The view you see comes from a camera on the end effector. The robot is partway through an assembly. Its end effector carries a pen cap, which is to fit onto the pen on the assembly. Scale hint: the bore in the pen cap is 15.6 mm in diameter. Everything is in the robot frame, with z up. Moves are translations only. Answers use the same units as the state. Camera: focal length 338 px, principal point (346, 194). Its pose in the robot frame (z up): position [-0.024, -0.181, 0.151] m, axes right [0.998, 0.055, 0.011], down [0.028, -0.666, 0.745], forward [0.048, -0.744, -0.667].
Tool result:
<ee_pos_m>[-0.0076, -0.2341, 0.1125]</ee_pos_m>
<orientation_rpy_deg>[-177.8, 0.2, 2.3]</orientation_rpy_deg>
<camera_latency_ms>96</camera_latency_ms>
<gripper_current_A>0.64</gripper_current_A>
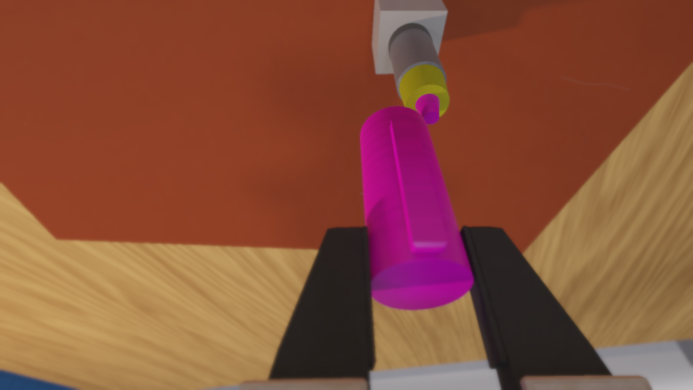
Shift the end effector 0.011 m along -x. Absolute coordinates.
[-0.0186, -0.2341, 0.1125]
